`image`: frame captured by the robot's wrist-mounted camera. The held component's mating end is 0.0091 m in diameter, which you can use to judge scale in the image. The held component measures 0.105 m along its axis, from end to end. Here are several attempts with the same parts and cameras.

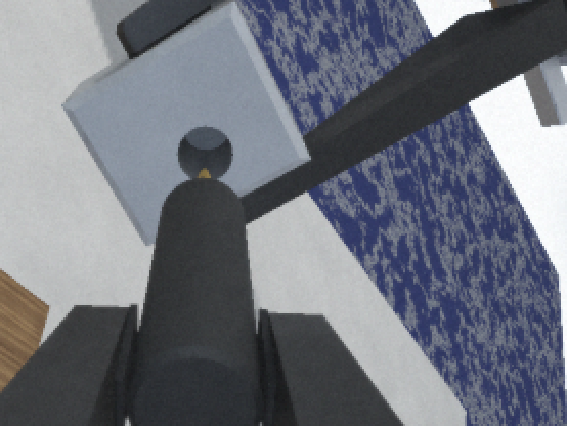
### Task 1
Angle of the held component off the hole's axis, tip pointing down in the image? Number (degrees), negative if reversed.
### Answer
0.0
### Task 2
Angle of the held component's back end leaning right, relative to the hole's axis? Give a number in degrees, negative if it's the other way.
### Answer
0.0
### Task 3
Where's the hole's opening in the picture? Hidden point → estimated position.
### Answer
(205, 154)
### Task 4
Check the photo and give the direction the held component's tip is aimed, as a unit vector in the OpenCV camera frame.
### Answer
[0.04, -0.48, 0.88]

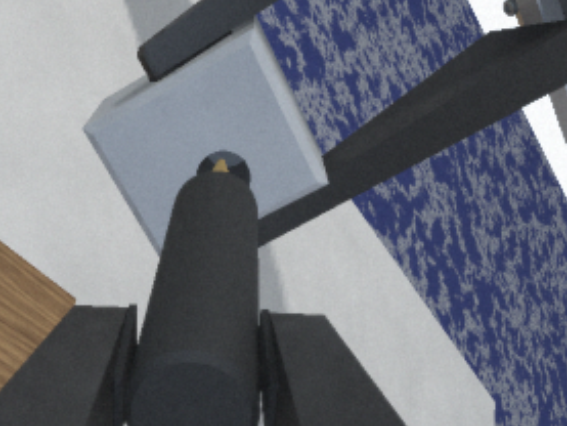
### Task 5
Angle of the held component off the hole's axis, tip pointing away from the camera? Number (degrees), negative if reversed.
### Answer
0.0
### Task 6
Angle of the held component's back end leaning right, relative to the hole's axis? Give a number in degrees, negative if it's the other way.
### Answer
0.0
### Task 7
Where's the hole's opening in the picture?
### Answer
(223, 178)
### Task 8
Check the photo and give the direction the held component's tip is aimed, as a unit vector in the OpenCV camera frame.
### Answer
[0.08, -0.50, 0.86]

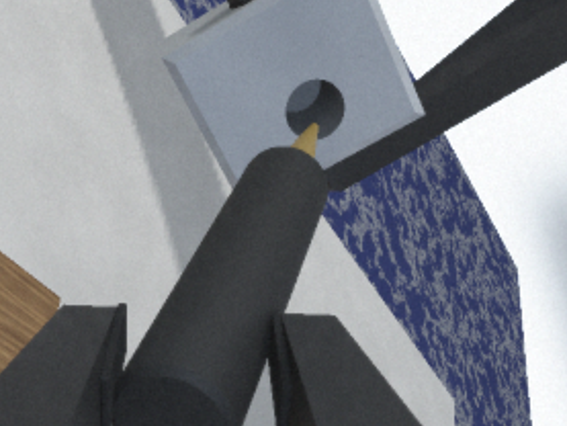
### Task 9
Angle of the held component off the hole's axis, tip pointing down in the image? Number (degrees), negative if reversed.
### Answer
-7.2
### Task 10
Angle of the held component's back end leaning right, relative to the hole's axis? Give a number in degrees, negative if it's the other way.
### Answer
-17.1
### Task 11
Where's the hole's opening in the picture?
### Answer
(315, 110)
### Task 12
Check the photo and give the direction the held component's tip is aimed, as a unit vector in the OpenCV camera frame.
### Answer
[0.29, -0.57, 0.77]

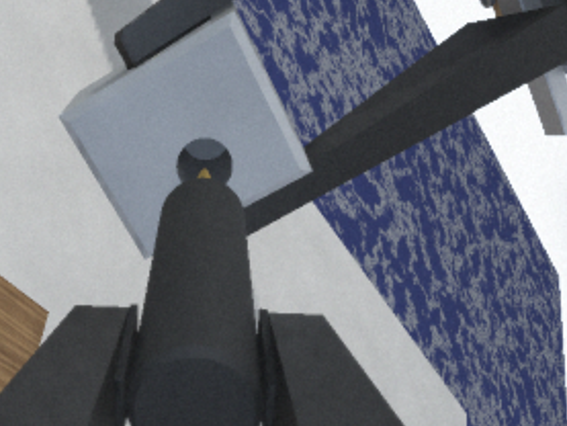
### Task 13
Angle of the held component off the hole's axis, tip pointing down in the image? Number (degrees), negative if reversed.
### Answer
0.0
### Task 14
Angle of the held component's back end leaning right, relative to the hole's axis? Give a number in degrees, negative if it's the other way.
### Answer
0.0
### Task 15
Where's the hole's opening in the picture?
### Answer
(204, 166)
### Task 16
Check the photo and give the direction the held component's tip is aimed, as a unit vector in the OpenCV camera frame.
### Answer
[0.04, -0.48, 0.88]

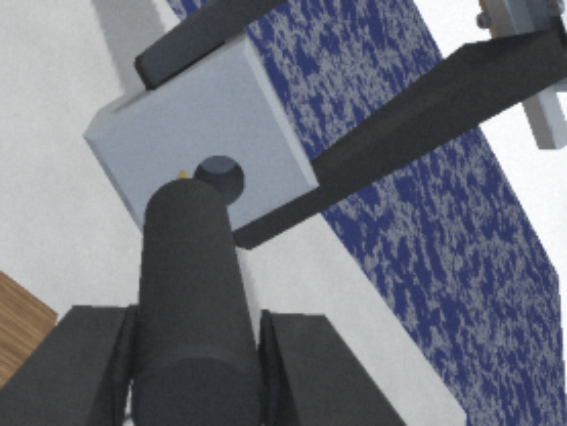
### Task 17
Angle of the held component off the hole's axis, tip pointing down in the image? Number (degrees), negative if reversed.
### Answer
+0.2
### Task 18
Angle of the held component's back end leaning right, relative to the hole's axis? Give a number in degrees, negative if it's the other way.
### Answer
+2.8
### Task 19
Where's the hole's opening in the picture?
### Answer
(218, 181)
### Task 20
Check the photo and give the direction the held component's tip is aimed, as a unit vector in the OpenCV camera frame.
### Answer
[-0.01, -0.48, 0.88]

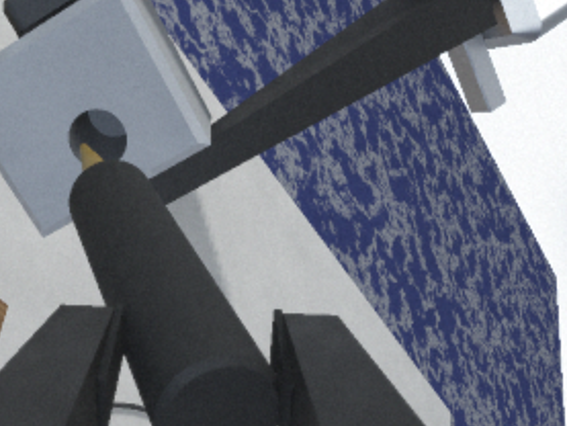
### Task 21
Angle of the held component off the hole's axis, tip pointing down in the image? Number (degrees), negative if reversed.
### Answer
-4.1
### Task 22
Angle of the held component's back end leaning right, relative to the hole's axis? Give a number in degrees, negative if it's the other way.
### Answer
+16.2
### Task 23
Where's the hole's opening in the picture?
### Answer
(97, 139)
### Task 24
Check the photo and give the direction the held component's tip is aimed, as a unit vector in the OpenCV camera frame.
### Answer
[-0.24, -0.53, 0.82]

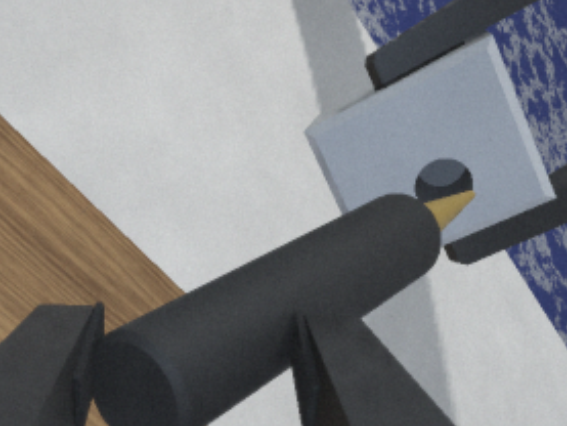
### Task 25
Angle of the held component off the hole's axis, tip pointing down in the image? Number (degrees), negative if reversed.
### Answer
-3.2
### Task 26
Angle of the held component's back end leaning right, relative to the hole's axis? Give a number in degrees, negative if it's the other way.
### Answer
-23.3
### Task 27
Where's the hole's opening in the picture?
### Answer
(443, 186)
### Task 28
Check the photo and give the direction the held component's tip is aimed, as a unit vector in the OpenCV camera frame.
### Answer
[0.62, -0.38, 0.69]

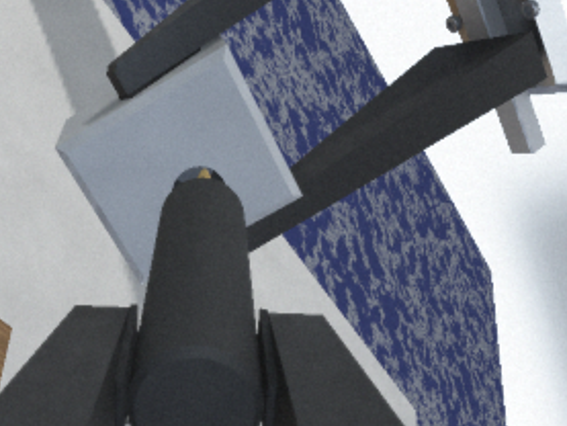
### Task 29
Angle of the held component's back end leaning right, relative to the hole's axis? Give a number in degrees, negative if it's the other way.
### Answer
-4.2
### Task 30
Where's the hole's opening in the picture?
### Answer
(199, 193)
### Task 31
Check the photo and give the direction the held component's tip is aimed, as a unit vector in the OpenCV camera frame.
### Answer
[0.04, -0.48, 0.88]
